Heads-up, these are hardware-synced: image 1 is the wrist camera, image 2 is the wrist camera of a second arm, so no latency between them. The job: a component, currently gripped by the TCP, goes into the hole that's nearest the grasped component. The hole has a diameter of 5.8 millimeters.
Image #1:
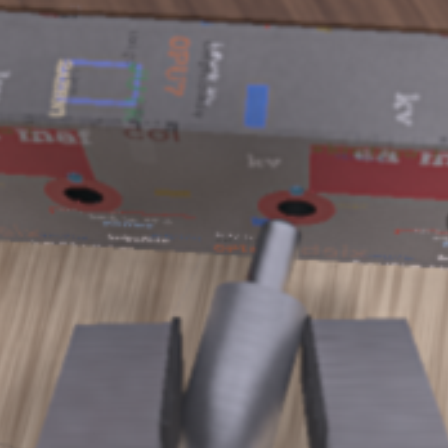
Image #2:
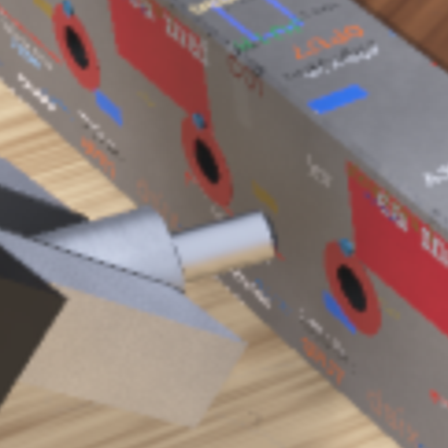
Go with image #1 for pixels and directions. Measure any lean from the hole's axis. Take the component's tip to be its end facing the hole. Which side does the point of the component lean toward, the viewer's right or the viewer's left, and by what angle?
The viewer's right, 10°

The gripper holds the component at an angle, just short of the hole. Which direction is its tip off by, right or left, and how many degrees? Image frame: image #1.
Right, 10 degrees

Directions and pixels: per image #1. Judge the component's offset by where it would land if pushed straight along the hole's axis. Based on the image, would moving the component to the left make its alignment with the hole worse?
Yes

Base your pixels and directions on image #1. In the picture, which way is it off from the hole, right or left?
left

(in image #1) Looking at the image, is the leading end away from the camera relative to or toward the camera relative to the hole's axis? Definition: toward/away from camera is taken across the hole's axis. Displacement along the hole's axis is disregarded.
Toward

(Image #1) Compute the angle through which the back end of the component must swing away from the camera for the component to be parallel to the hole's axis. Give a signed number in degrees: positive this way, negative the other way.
0

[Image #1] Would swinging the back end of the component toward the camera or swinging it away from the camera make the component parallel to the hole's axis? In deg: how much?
0°
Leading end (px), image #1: (282, 226)
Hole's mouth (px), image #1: (296, 208)
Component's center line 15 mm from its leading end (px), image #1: (253, 331)
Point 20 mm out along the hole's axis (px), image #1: (286, 341)
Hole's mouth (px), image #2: (352, 288)
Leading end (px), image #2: (271, 232)
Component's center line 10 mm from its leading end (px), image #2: (175, 259)
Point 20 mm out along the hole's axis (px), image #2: (182, 362)
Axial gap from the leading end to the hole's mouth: 8 mm
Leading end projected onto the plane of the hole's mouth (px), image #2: (337, 205)
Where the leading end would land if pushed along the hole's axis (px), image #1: (287, 172)

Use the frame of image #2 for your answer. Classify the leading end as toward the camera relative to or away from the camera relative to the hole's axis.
Toward

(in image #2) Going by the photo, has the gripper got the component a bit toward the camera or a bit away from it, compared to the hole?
A bit toward the camera, 6 mm.

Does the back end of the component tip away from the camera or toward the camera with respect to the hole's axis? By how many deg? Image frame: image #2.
7° away

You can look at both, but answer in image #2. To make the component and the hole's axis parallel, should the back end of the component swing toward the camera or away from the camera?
Toward

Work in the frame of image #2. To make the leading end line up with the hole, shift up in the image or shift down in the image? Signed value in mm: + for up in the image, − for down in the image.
-9

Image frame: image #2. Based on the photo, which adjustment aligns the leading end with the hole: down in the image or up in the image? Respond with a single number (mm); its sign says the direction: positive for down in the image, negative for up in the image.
9
